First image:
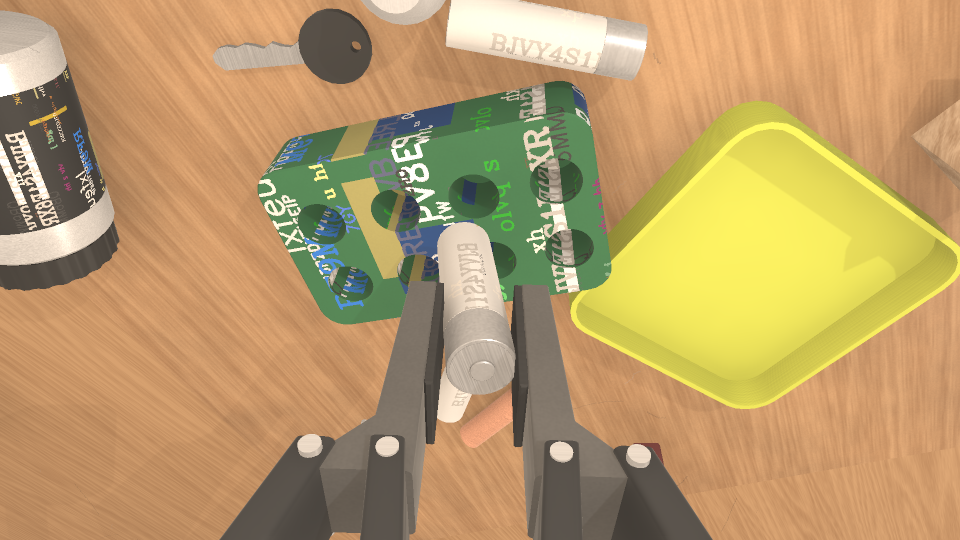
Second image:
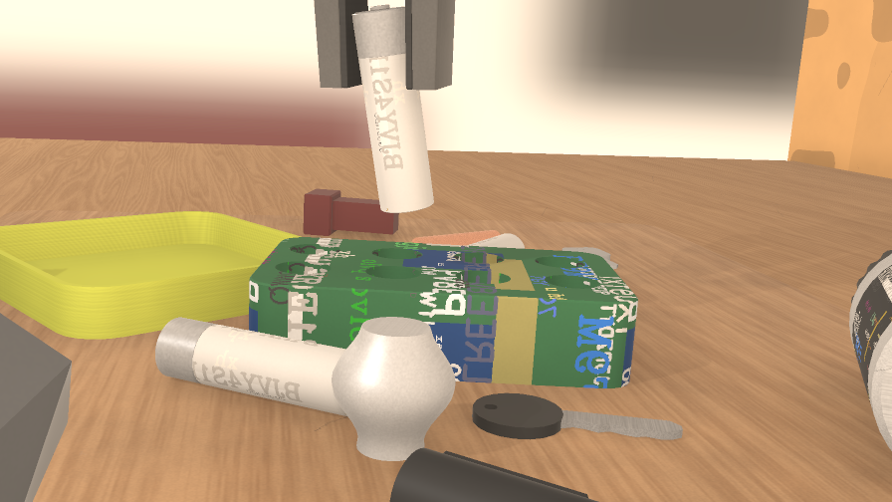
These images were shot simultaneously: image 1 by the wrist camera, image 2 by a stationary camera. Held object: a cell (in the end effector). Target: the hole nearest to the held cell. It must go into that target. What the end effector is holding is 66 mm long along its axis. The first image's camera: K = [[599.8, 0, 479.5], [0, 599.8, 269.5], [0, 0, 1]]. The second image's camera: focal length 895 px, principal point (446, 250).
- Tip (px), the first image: (463, 245)
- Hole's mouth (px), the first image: (473, 197)
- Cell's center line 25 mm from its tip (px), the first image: (469, 284)
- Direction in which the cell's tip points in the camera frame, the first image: [-0.10, -0.52, 0.85]
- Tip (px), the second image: (407, 206)
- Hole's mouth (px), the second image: (393, 272)
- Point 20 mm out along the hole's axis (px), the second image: (396, 214)
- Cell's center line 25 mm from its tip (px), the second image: (397, 133)
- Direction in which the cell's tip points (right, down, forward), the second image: [0.12, 0.95, 0.29]
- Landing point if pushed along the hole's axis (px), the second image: (404, 269)
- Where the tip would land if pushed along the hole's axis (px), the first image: (468, 210)
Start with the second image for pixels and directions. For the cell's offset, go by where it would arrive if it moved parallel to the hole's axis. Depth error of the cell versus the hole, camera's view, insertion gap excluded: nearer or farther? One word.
farther
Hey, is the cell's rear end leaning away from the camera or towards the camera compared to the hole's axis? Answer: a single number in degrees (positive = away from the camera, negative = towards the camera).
-5
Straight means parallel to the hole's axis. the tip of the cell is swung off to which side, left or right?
right
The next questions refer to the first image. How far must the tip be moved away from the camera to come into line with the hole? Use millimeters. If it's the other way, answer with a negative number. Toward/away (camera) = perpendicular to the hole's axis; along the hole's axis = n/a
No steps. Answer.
-6.2
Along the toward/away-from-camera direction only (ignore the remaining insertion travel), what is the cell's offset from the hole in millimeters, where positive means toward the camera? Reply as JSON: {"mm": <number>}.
{"mm": -6.2}
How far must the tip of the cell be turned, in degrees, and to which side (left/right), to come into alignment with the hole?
8 degrees, right
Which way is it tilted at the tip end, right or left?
left
